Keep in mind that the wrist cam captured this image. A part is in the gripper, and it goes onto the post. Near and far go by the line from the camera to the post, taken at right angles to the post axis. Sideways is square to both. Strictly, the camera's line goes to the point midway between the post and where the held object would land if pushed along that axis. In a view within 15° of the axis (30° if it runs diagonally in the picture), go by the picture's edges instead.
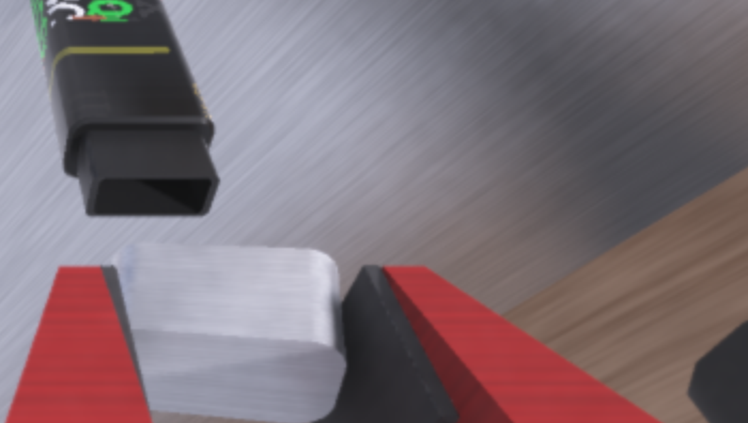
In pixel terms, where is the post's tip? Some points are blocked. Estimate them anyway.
(151, 196)

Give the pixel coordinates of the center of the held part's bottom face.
(217, 286)

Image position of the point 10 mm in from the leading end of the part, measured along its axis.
(214, 356)

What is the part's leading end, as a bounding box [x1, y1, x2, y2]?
[111, 239, 344, 333]

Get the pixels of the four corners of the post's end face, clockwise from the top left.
(92, 175), (222, 175), (207, 216), (84, 217)

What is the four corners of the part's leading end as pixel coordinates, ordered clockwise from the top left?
(111, 239), (344, 248), (321, 333), (111, 319)

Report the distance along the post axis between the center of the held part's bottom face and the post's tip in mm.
25.8 mm

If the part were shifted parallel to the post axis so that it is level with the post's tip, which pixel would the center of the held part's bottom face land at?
(168, 141)

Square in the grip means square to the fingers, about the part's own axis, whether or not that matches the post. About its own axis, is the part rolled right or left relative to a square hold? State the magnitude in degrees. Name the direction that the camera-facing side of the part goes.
Left, 10 degrees

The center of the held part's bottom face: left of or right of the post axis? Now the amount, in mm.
Right, 4.0 mm

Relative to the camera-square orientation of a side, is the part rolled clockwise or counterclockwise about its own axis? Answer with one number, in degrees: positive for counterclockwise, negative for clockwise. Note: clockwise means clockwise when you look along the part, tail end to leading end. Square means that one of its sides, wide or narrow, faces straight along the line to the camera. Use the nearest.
-3

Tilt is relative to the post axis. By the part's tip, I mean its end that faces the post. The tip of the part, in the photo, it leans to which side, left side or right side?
right

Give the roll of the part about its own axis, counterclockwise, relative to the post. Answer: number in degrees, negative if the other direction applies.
10

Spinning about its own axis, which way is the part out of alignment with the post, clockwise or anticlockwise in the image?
It's out anticlockwise.

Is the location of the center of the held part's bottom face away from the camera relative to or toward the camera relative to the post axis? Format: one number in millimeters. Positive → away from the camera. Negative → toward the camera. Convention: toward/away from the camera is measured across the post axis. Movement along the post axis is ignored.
-7.8

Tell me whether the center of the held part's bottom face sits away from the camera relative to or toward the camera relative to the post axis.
Toward

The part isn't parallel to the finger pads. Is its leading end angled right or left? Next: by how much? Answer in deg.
Right, 15 degrees
